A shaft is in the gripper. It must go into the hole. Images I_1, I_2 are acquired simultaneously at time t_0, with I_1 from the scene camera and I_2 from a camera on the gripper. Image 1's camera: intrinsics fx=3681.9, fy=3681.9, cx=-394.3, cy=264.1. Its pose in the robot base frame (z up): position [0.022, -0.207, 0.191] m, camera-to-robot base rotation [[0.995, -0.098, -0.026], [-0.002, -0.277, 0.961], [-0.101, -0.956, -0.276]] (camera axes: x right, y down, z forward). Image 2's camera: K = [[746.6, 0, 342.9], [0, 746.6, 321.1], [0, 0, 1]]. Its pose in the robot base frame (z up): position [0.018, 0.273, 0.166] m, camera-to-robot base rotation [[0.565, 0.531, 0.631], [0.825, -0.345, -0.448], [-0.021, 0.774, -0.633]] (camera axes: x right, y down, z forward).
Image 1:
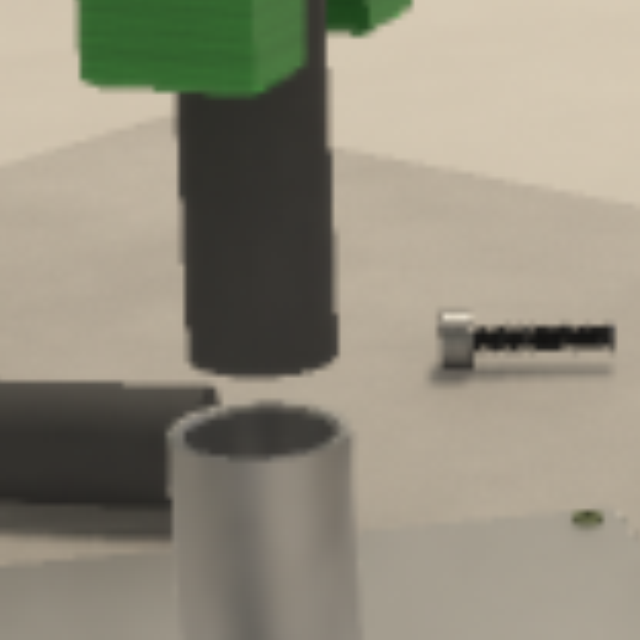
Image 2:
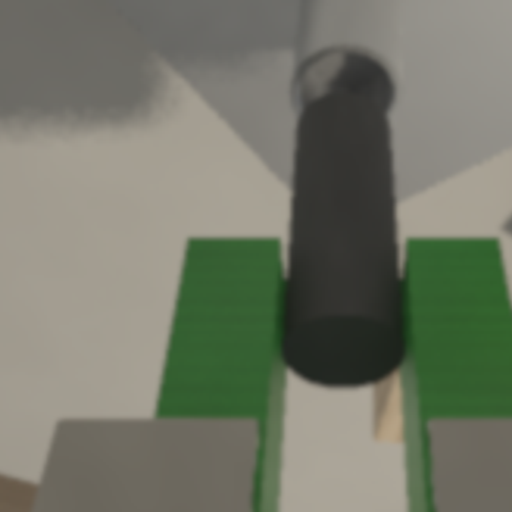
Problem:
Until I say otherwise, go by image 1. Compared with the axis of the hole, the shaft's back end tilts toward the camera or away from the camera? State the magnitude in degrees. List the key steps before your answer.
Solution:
If it were straight, the shaft would be seen about 72° from end-on
It's seen about 73° from end-on
Its back end leans 73 - 72 = 1° away from the camera, so its leading end points toward the camera
Answer: away, 1 degree

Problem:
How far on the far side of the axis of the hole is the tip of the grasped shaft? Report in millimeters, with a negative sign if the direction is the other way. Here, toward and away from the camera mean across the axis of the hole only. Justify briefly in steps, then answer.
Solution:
Image 1: leading end at (262, 355), hole at (259, 430)
Image 2: leading end at (343, 132), hole at (346, 96)
Let g be the gap along the axis, d the offset away from image 1's camera, and s the offset to the right in image 1
s ≈ 0.9 mm
In image 1 it looks 9.1 mm out along the axis: 0.94 g + 0.33 d = 9.1
In image 2 it looks -0.4 mm across the axis (right is positive): 0.89 d + 0.45 s = -0.4
Solving: g = 10.0 mm, d = -0.9 mm
Answer: -0.9

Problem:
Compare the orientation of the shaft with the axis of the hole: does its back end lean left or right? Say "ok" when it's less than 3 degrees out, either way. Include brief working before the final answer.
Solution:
Leading end at (262, 355)
30 mm back along its center line: (252, 117)
If it were straight, that would be at (249, 118)
The difference has a component of 2.8 px right
At about 8.47 px/mm, that's 2.8 / 8.47 = 0.3 mm
Its back end leans asin(0.3 / 30) = 1° that way, so its leading end points left
Answer: ok
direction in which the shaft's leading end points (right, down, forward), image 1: [0.09, 0.96, 0.26]
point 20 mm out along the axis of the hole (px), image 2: (344, 161)
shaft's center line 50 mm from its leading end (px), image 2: (343, 341)
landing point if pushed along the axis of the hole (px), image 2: (344, 102)
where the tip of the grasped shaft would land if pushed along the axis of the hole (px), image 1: (266, 432)

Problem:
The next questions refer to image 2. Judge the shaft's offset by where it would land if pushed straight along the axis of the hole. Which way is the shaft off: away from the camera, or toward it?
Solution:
away

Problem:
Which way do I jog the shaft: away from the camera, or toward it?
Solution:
toward
